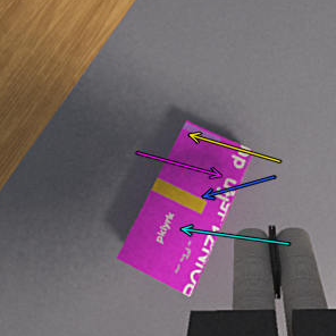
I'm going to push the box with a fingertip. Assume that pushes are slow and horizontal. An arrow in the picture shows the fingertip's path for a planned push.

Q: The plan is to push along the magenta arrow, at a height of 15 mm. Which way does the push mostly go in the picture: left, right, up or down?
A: right

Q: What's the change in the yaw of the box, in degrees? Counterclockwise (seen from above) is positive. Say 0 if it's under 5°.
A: -51
